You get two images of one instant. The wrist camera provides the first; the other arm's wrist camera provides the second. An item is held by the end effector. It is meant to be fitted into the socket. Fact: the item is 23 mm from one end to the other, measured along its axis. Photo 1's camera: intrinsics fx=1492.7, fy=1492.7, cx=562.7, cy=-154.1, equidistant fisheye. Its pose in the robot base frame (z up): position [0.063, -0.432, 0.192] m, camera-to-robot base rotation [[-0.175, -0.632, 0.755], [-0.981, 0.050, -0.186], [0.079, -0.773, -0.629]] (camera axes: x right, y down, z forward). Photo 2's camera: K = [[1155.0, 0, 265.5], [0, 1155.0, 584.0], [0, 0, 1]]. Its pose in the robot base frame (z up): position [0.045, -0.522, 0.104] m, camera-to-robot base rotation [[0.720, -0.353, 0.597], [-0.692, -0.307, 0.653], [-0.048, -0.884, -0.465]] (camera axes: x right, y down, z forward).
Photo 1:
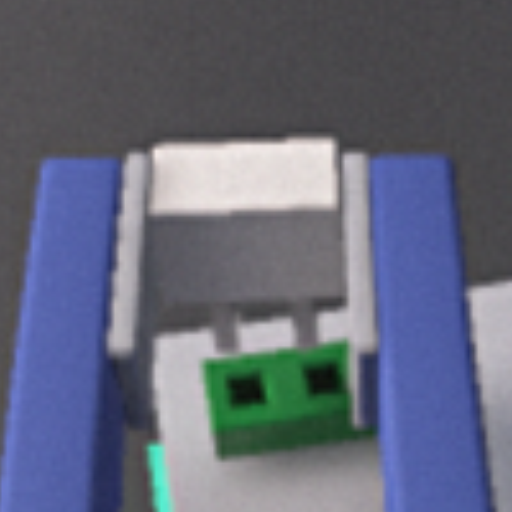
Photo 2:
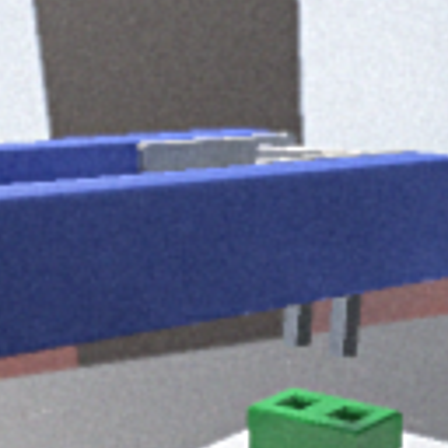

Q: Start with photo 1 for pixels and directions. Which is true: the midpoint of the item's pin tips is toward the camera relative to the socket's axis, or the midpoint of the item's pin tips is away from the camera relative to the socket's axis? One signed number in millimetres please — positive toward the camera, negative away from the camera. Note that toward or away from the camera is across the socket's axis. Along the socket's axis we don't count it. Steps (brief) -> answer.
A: Photo 1: bottom at [268, 342], socket at [286, 383]
Photo 2: bottom at [318, 350], socket at [322, 407]
Let g be the gap along the axis, d the offset away from photo 1's camera, and s the offset to the right in photo 1
s ≈ -1.3 mm
In photo 1 it looks 4.3 mm out along the axis: 0.5 g + 0.86 d + 0.01 s = 4.3
In photo 2 it looks 6.9 mm out along the axis: 0.94 g + 0.25 d - 0.22 s = 6.9
Solving: g = 6.7 mm, d = 1.1 mm
Final answer: -1.1
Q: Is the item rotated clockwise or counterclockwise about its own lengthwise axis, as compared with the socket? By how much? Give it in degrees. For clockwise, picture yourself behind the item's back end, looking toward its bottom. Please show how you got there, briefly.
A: Across its bottom, its midline runs from [216, 344] to [320, 339]
Matched to the socket, that would run from [216, 349] to [319, 334]
So it's rolled about 8° clockwise
Final answer: Clockwise, 8°
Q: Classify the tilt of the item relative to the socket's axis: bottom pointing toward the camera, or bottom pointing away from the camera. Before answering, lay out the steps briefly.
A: If it were straight, the item would be seen about 32° from end-on
It's seen about 42° from end-on
Its back end leans 42 - 32 = 10° away from the camera, so its bottom points toward the camera
Final answer: Toward
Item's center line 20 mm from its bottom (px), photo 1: [246, 195]
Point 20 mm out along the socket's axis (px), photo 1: [273, 275]
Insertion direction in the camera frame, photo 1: [-0.08, 0.77, 0.63]
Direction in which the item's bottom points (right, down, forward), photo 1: [-0.03, 0.87, 0.49]
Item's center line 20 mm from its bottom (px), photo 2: [333, 174]
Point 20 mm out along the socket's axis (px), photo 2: [318, 240]
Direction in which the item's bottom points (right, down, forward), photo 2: [-0.07, 0.94, 0.34]
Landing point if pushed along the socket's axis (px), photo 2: [320, 403]
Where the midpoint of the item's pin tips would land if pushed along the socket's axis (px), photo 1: [273, 376]
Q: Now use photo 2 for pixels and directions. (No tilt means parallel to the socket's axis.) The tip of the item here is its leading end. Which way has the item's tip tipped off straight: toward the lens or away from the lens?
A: Toward the lens, by 8°.
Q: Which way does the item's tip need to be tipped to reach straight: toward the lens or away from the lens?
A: Away from the lens, by 8°.
